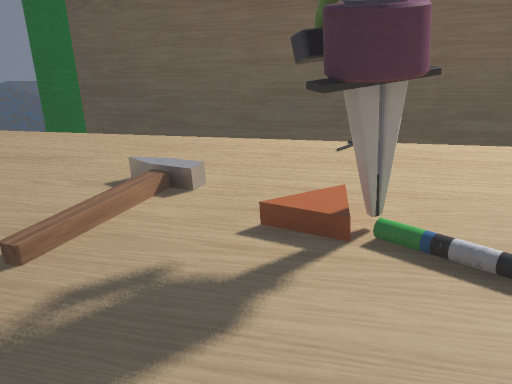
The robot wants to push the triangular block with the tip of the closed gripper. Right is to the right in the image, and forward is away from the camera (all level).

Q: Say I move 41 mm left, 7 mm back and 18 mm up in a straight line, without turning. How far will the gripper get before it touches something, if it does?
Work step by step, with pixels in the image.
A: Path of the gripper's tip: [374, 215] to [324, 200]
Height above the table: 10 mm to 28 mm
After 16 mm, a finger hits the triangular block at [348, 204].
Answer: About 16 mm
